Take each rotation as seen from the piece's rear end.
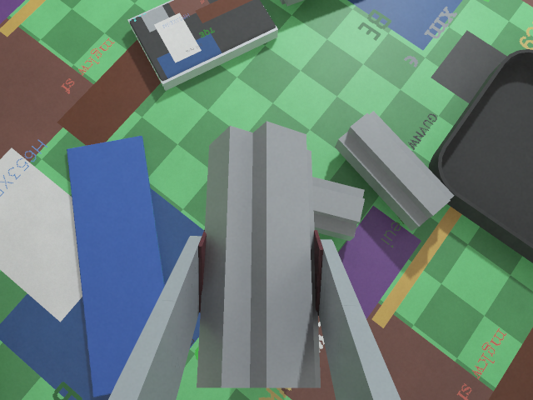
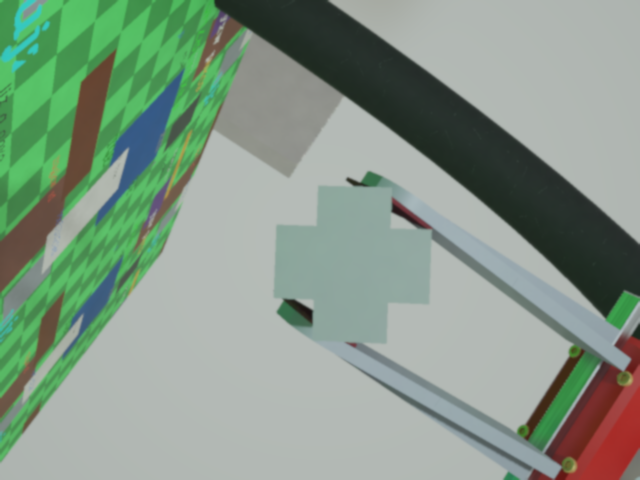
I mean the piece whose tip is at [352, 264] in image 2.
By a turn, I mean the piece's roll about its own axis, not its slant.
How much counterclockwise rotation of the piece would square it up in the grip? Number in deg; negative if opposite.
31
